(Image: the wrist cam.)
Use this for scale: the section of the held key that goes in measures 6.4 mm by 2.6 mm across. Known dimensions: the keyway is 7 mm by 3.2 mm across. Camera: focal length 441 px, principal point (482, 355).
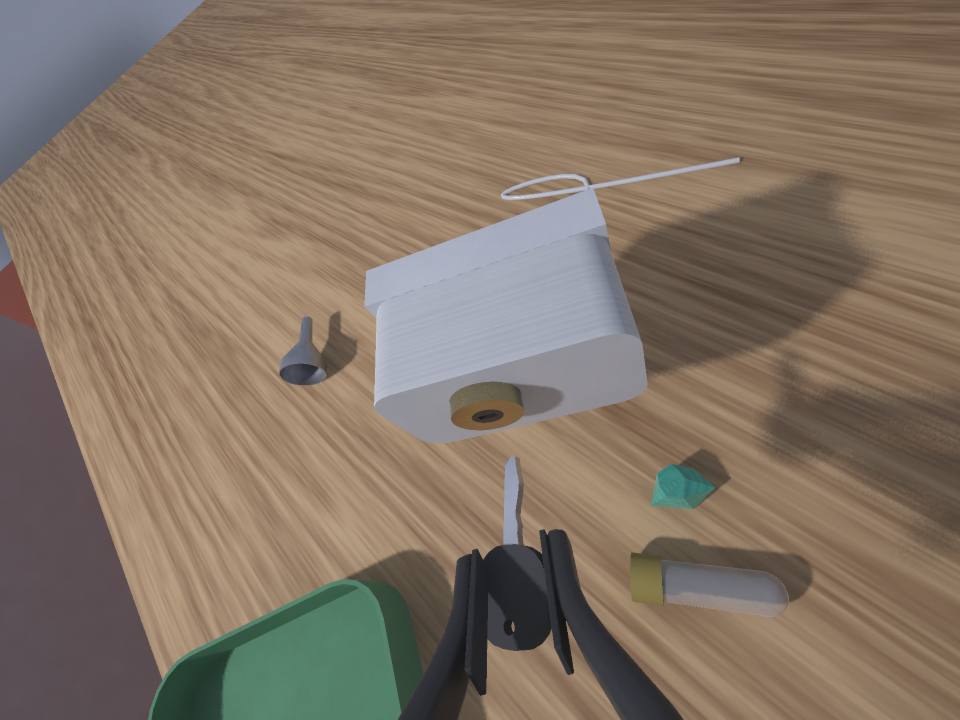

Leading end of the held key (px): (515, 457)
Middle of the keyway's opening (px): (487, 416)
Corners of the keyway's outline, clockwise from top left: (477, 417), (494, 412), (497, 415), (480, 419)
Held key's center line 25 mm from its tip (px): (514, 538)
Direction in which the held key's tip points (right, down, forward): [0.04, -0.89, 0.45]
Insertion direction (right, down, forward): [-0.10, -0.85, 0.51]
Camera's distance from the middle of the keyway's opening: 17.1 cm
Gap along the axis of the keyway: 21.3 mm
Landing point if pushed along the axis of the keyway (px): (506, 400)
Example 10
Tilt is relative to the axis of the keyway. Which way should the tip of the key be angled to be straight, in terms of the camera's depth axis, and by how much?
Away from the camera, 3°
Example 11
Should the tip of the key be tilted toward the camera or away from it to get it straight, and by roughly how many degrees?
Away from the camera, 3°
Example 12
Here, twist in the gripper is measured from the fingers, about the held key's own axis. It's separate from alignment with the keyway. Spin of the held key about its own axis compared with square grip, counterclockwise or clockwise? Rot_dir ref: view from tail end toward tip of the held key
Counterclockwise
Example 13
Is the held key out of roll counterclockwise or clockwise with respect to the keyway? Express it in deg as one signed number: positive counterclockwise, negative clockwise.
22
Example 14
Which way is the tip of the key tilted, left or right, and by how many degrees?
Right, 9 degrees
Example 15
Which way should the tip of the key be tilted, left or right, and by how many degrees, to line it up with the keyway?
Left, 9 degrees
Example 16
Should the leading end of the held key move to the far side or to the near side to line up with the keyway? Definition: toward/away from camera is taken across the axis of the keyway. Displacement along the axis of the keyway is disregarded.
Far side
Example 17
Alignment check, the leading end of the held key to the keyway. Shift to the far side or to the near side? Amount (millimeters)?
12.5 mm to the far side
